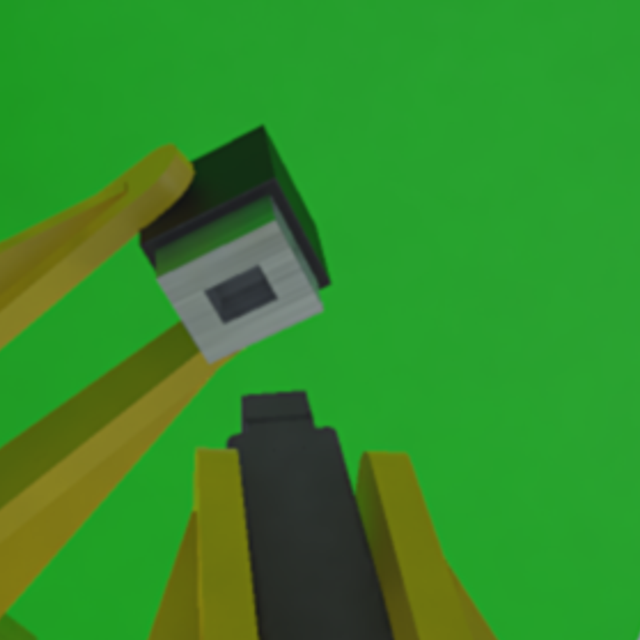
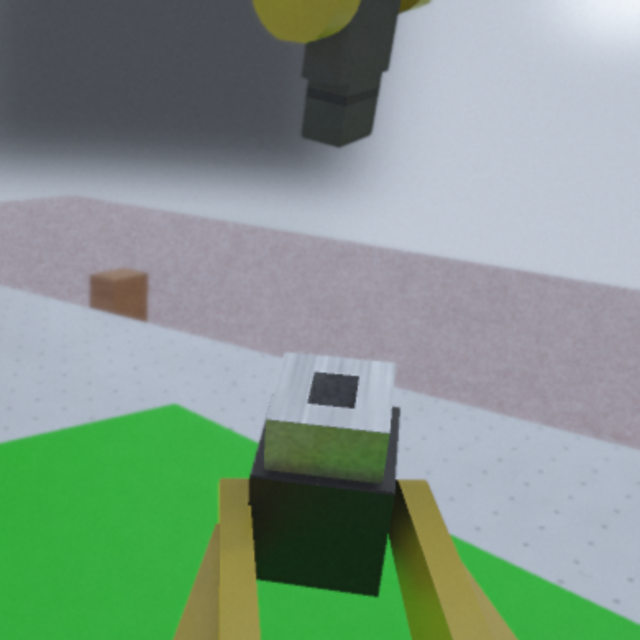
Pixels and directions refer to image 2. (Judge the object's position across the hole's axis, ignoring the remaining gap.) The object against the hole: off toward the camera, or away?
away
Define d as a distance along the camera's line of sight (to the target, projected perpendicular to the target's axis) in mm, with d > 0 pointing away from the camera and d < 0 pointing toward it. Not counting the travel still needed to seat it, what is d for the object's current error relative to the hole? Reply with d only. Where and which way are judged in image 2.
3
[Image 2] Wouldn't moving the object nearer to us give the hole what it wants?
Yes
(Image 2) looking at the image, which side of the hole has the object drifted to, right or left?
left
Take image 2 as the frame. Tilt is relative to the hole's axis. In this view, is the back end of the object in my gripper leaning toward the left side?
No
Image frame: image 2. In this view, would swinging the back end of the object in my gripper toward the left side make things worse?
No
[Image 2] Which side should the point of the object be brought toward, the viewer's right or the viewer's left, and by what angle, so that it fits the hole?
The viewer's right, 4°
